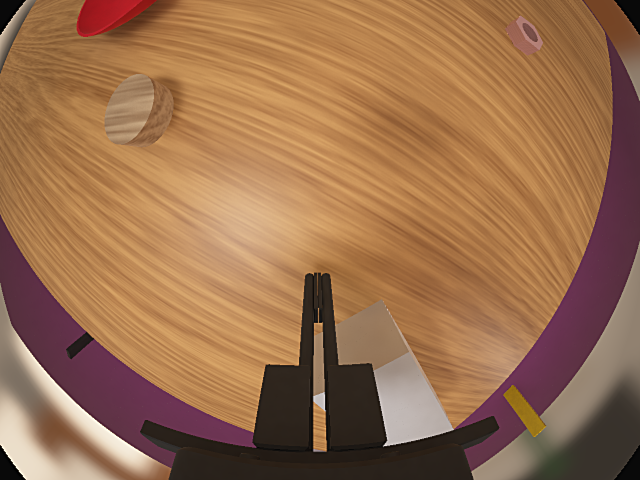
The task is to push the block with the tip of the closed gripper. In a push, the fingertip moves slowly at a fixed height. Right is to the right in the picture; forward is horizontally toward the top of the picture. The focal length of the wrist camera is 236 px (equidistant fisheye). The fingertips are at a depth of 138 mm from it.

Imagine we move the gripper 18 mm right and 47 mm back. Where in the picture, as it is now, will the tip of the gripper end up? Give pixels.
(344, 341)

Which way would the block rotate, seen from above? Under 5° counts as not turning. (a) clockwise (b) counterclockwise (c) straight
c

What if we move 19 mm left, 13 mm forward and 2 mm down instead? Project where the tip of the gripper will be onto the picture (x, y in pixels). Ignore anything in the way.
(285, 256)

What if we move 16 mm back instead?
(317, 303)

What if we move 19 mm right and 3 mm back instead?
(349, 283)

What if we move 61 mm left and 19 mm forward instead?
(215, 247)
